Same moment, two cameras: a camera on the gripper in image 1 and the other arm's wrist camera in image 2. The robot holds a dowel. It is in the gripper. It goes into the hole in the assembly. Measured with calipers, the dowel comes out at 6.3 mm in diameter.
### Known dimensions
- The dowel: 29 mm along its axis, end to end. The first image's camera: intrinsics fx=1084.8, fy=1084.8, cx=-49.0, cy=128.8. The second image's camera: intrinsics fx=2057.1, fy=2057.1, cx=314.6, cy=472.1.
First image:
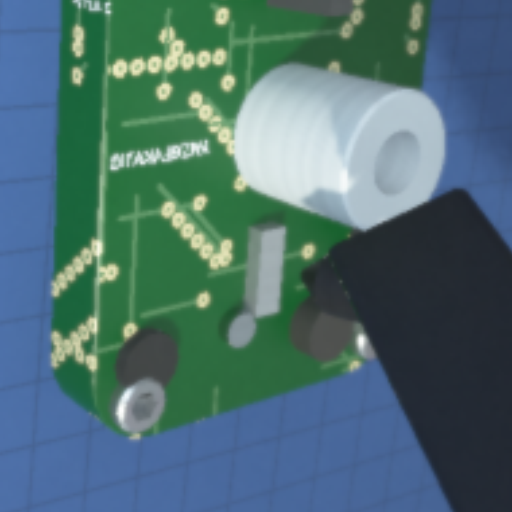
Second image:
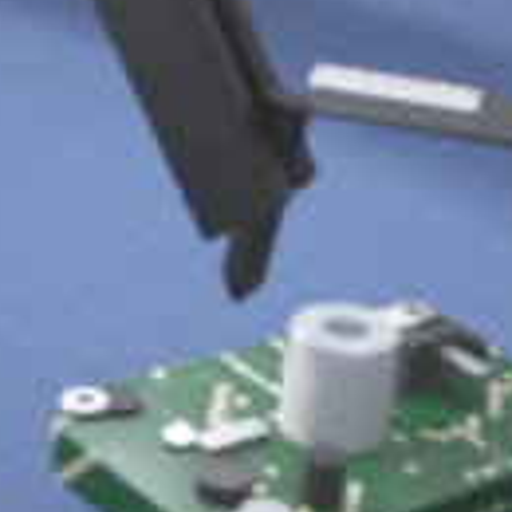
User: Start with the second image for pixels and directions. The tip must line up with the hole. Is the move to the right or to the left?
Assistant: right

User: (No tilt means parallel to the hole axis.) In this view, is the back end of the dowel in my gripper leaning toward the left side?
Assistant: No

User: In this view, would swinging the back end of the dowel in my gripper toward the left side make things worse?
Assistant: No

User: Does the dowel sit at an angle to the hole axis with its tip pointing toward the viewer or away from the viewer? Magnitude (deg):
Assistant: toward, 4°

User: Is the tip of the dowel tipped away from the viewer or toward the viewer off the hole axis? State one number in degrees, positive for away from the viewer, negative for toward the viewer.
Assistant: -4

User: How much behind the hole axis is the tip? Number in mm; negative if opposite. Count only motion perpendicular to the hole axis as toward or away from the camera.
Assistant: 2.8

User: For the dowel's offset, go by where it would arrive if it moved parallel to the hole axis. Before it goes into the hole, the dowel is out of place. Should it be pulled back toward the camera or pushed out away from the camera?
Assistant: Pulled back

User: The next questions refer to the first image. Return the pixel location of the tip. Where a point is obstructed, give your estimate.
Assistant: (304, 275)

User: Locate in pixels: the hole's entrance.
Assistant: (397, 163)

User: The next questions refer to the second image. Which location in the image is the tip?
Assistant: (235, 301)

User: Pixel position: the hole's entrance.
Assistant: (345, 327)

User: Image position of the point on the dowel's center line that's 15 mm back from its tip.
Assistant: (263, 200)

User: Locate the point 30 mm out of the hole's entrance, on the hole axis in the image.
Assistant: (373, 118)

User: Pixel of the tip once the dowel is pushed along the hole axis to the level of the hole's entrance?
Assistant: (235, 305)

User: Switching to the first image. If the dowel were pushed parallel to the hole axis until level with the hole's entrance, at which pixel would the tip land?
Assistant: (300, 273)

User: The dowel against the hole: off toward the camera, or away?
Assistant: toward the camera

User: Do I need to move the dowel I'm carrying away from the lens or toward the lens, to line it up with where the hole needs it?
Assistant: I need to move it away from the lens.
